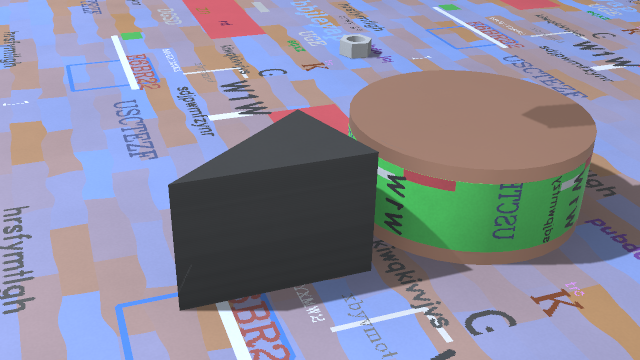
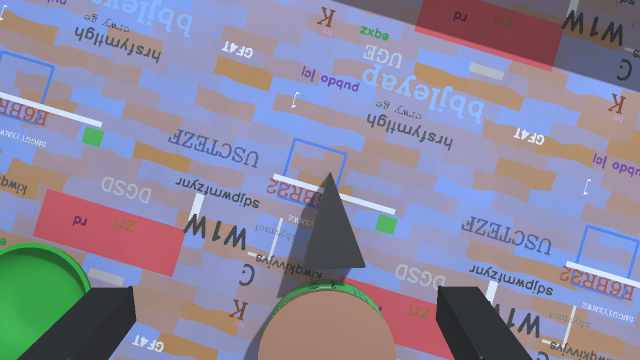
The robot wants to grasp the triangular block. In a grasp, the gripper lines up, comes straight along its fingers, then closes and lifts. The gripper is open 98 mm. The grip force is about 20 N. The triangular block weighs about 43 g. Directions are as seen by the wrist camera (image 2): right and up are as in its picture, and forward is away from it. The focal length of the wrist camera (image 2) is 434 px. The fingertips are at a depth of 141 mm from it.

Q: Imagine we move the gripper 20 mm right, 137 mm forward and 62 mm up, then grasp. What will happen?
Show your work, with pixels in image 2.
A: Open fingertips: (257, 144) and (410, 144)
Their height above the table: 25 mm
Way in: clear.
Between the pads: nothing. They close 6 mm to the side of it.
Answer: The fingers miss it, and close on air.
